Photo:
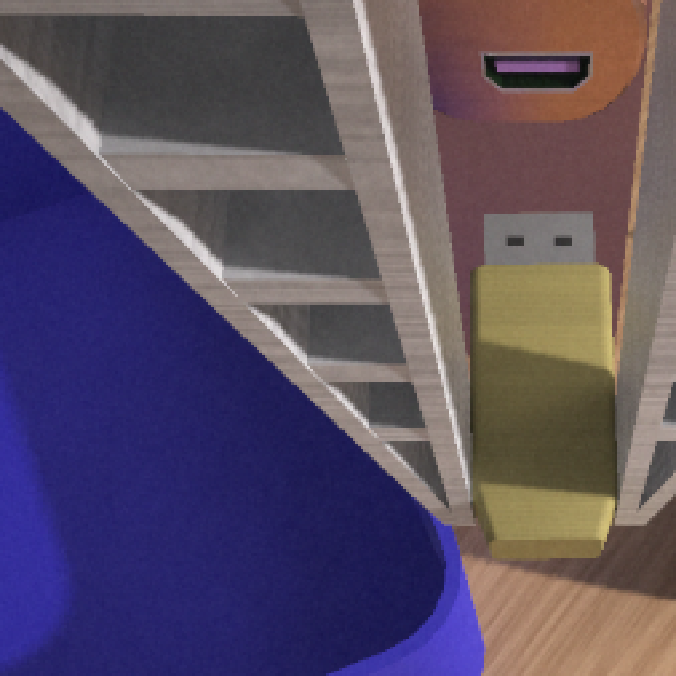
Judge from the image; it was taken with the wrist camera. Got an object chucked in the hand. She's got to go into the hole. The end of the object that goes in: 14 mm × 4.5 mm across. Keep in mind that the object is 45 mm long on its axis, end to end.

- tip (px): [538, 224]
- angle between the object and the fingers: 93 degrees
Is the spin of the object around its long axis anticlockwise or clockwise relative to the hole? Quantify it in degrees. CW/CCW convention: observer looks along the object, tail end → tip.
0 degrees
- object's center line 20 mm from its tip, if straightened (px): [539, 359]
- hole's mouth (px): [537, 72]
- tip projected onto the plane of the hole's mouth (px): [537, 73]
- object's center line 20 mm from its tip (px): [541, 364]
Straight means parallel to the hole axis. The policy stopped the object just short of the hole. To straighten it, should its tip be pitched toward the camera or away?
Its tip should be pitched away from the camera.
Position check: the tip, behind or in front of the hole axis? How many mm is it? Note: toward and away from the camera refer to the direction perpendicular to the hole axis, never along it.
behind, 0.2 mm
